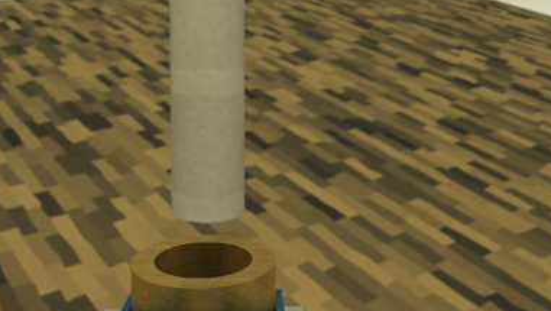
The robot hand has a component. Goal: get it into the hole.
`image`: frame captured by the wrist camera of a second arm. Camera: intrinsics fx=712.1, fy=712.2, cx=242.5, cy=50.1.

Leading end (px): (208, 210)
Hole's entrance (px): (203, 259)
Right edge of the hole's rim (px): (252, 257)
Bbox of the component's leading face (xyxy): [171, 199, 244, 222]
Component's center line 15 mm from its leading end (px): (207, 93)
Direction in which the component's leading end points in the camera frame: [0.00, 1.00, 0.09]
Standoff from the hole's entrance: 7 mm
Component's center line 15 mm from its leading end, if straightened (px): (205, 92)
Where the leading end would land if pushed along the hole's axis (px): (209, 263)

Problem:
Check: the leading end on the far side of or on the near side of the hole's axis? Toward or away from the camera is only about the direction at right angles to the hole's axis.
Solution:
Near side

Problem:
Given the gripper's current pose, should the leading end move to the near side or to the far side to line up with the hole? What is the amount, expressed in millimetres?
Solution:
Far side, 2 mm

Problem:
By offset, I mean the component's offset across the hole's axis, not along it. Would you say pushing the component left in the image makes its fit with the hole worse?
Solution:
No

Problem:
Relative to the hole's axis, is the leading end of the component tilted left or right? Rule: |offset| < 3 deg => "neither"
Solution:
neither
